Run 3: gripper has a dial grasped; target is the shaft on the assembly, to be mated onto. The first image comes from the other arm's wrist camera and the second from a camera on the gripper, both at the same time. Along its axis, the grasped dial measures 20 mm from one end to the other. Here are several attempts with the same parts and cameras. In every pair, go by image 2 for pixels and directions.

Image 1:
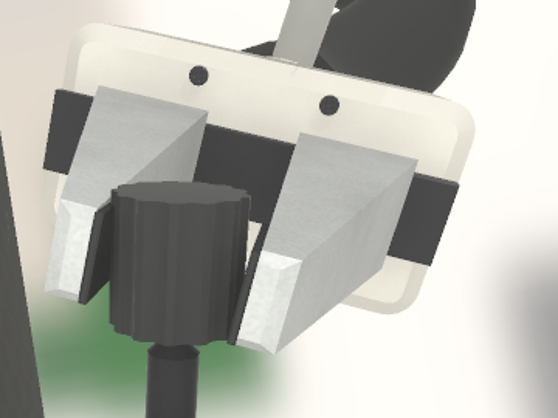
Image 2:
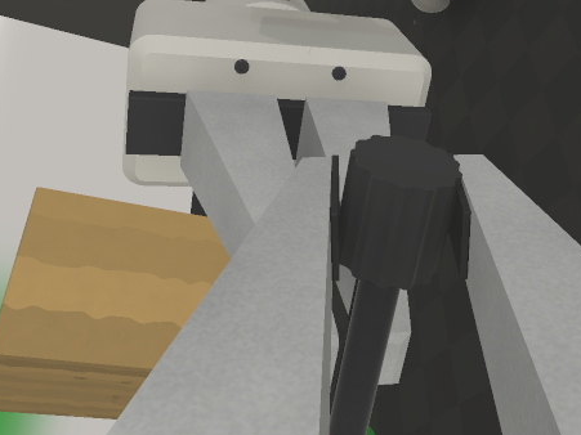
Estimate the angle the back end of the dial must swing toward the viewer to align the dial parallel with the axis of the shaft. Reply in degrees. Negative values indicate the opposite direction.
0
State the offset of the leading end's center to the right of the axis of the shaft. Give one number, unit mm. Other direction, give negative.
0.0
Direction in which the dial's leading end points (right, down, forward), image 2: [-0.16, 0.92, 0.35]
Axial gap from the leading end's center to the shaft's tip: 2.6 mm

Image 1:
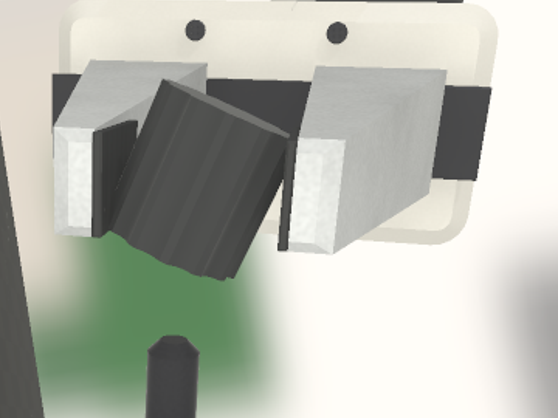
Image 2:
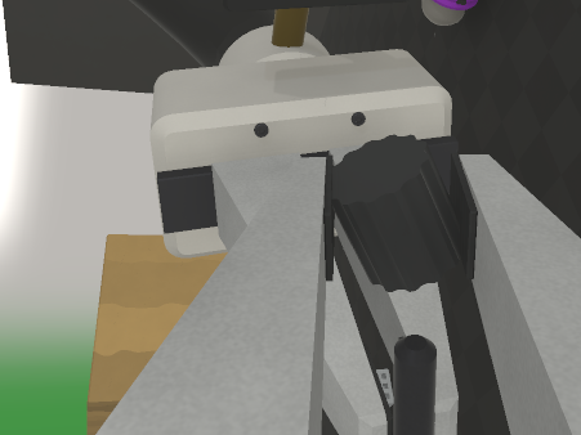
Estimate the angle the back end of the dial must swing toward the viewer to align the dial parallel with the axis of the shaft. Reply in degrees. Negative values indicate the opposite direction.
-5
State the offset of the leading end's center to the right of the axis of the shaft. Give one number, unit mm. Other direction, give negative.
-0.5
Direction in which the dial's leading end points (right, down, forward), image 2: [0.39, 0.85, 0.36]
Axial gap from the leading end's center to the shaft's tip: 16.1 mm

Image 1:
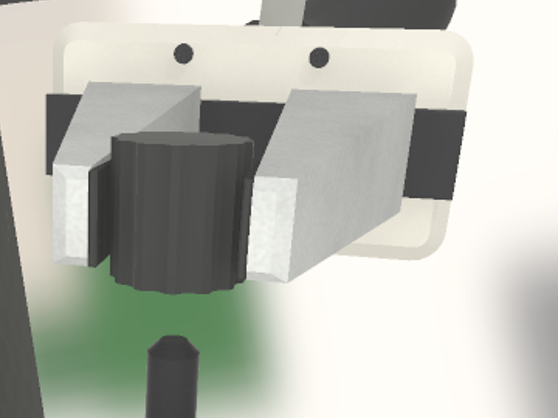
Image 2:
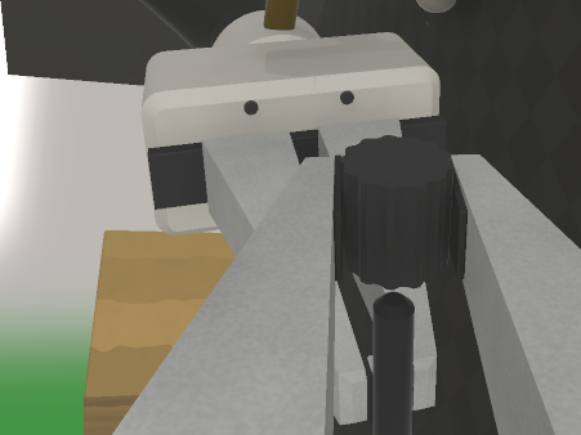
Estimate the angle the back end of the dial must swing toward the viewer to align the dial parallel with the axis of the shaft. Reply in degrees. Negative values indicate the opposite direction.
0
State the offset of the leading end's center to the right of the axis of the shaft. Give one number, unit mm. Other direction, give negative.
0.0
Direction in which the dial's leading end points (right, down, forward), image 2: [0.01, 0.94, 0.35]
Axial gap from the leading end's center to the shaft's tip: 10.2 mm

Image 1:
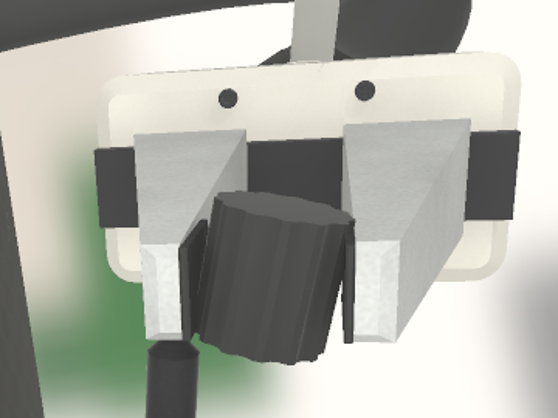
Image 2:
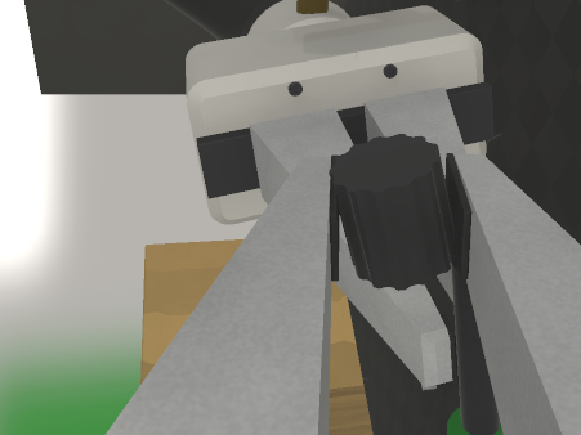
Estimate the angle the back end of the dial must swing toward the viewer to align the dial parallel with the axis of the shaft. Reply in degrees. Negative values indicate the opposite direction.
-1
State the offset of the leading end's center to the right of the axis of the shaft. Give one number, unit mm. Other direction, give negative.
-12.6
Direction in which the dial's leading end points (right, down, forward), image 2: [0.22, 0.91, 0.34]
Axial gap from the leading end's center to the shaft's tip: 1.3 mm
